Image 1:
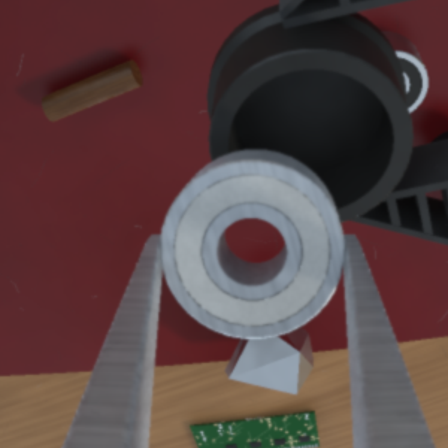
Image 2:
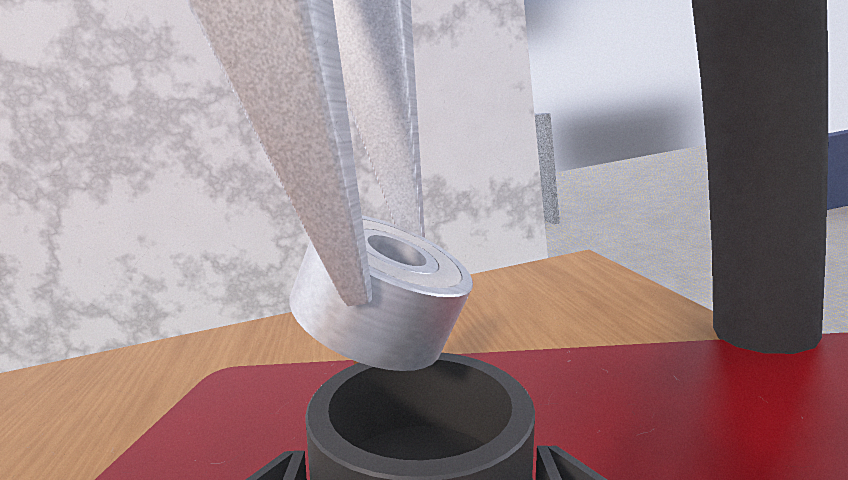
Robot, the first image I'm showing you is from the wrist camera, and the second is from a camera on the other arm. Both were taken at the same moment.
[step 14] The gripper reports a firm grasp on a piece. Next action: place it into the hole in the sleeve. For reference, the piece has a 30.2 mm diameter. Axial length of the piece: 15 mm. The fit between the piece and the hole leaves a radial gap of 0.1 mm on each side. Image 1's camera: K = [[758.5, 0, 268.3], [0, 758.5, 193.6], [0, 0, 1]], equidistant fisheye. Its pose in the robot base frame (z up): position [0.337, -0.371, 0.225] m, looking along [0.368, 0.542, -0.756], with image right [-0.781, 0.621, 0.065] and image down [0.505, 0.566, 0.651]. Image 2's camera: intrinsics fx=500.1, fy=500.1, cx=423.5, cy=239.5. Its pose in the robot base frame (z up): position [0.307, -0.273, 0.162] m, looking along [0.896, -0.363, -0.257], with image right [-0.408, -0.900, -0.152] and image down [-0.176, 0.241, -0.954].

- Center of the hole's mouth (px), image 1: [311, 145]
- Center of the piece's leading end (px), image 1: [255, 232]
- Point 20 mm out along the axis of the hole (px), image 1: [317, 207]
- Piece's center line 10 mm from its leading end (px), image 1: [253, 245]
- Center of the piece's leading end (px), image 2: [368, 319]
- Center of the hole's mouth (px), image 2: [420, 400]
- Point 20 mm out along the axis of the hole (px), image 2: [418, 287]
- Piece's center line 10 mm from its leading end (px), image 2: [387, 273]
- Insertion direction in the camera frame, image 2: [0.01, 0.97, 0.23]
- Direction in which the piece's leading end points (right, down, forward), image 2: [-0.39, 0.88, 0.28]
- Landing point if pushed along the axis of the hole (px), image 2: [369, 364]
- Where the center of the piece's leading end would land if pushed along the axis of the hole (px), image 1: [256, 203]
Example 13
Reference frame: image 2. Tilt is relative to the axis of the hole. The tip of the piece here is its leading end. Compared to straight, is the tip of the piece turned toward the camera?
No
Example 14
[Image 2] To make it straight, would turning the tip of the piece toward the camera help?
Yes
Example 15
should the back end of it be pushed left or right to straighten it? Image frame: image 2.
left
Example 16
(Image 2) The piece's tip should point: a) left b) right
b
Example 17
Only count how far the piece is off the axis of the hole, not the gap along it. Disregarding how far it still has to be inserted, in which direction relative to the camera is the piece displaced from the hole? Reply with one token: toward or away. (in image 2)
away
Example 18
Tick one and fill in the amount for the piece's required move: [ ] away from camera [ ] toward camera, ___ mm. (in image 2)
Toward camera, 13.7 mm
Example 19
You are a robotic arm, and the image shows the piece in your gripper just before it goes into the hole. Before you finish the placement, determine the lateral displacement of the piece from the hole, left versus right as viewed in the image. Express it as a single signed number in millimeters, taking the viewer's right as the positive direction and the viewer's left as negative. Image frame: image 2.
-8.8 mm
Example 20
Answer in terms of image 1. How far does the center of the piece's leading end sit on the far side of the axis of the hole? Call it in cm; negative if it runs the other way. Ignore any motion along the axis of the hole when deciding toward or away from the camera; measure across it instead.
1.24
